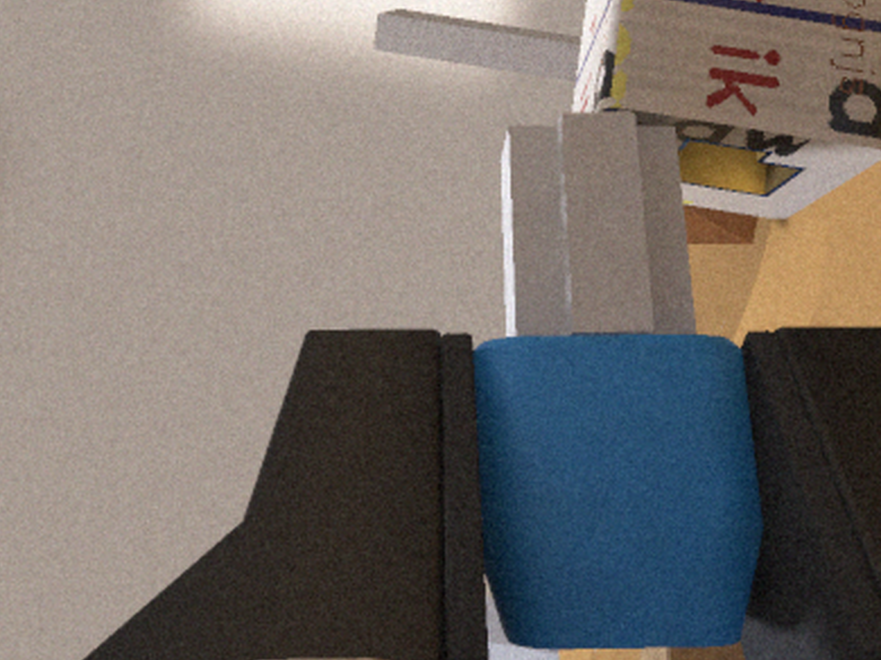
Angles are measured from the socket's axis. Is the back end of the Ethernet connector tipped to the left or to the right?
right

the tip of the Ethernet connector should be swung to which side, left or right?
right

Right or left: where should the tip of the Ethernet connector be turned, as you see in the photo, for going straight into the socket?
right

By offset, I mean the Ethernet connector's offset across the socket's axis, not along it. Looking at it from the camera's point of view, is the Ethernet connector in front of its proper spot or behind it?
front

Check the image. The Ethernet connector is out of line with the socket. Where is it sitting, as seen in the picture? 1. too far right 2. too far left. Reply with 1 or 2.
2
